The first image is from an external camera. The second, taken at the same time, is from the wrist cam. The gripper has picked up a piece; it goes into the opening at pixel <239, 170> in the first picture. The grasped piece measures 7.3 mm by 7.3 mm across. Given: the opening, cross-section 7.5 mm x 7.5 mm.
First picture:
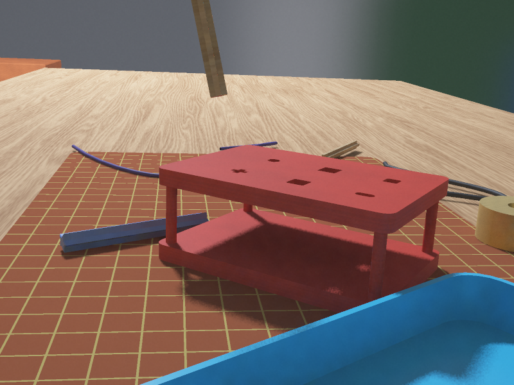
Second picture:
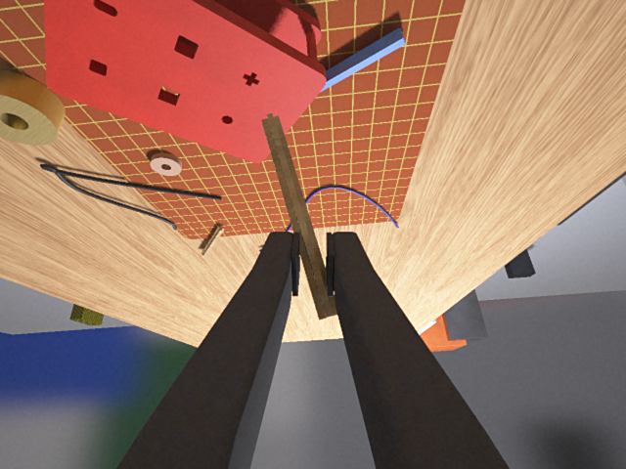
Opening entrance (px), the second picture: [251, 79]

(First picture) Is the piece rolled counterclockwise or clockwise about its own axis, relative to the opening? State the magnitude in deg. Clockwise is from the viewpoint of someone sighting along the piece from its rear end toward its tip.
Counterclockwise, 35°

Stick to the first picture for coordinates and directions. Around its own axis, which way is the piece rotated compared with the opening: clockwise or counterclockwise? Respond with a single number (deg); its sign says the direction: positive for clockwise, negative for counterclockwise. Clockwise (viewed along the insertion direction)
-35
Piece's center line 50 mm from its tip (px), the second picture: [303, 230]
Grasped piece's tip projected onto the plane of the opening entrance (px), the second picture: [270, 64]
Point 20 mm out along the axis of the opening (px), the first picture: [241, 126]
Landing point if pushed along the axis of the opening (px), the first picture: [216, 174]
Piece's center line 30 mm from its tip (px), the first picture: [204, 24]

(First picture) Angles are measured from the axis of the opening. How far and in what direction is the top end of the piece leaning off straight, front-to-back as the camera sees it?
9° away from the camera

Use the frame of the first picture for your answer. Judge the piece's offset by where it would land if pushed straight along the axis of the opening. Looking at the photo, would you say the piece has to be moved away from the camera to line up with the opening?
Yes
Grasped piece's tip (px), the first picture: [219, 96]

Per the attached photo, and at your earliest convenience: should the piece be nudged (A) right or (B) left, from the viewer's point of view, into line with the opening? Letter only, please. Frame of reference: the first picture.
A
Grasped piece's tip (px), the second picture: [270, 119]

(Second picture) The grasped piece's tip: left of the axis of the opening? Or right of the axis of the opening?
Right

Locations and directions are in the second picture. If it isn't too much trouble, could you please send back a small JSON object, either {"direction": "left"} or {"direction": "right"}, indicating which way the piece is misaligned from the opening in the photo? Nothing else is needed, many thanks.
{"direction": "right"}
